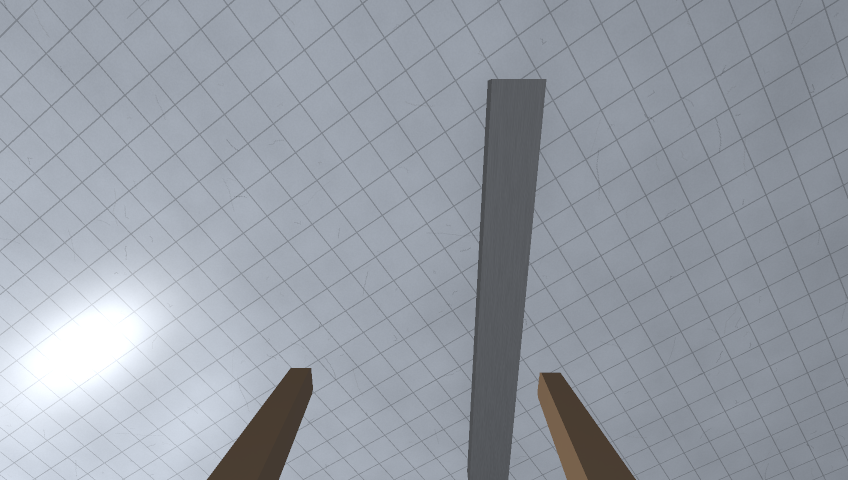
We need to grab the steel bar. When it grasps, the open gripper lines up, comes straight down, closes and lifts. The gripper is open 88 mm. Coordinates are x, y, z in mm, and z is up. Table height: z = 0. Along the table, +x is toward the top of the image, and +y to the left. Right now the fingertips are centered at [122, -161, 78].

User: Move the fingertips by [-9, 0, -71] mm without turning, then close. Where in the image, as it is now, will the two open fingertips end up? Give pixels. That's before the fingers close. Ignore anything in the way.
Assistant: [348, 311] and [505, 313]

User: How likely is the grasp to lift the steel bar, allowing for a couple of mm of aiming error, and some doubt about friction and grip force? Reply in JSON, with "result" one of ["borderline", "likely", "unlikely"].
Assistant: {"result": "unlikely"}
